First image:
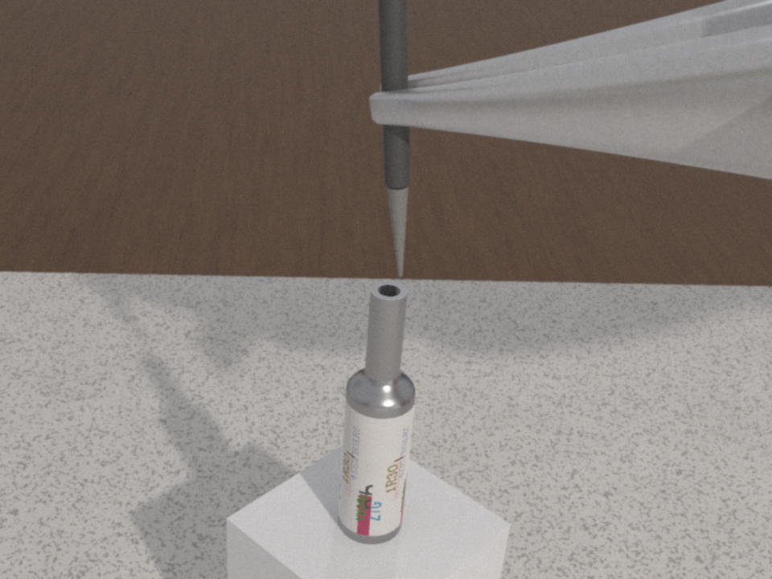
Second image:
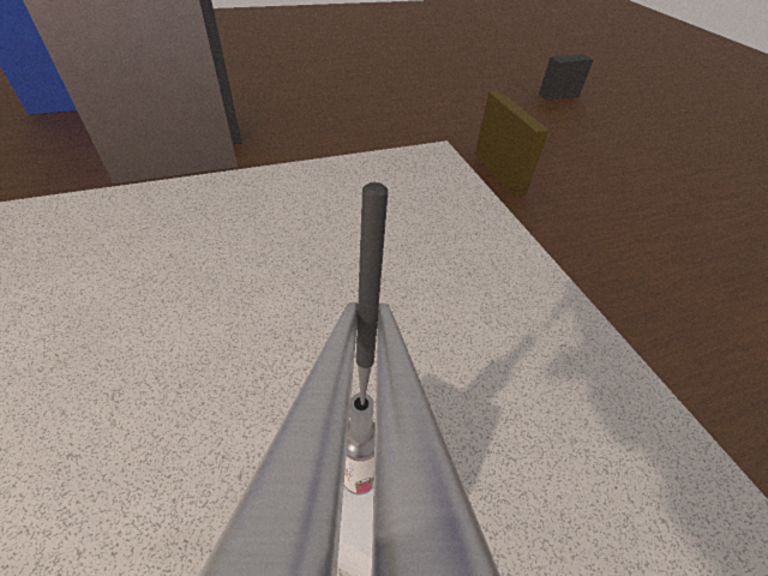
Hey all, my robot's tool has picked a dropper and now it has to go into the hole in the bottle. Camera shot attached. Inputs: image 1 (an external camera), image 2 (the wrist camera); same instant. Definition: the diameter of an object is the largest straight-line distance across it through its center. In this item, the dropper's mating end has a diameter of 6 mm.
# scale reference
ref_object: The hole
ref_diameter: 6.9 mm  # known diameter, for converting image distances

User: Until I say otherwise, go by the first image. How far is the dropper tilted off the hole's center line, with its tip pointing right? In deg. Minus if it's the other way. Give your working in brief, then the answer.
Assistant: Tip at x=400, y=275
50 mm back along its center line: x=395, y=111
If it were straight, that would be at x=414, y=114
The difference has a component of 19.4 px left
At about 3.71 px/mm, that's 19.4 / 3.71 = 5.2 mm
Its rear end leans asin(5.2 / 50) = 6° that way, so its tip points right
=> 6
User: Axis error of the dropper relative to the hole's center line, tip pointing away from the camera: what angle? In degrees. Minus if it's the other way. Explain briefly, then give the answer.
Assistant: If it were straight, the dropper would be seen about 60° from end-on
It's seen about 63° from end-on
Its rear end leans 63 - 60 = 3° away from the camera, so its tip points towards the camera
=> -3
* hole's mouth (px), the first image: x=389, y=290
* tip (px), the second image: x=362, y=403
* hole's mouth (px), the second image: x=361, y=403
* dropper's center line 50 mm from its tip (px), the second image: x=367, y=324
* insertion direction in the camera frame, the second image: [-0.05, 0.68, 0.73]
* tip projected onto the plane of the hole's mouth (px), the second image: x=362, y=409
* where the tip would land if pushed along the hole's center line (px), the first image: x=398, y=291
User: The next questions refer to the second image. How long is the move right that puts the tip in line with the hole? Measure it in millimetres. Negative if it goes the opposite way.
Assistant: -0.5
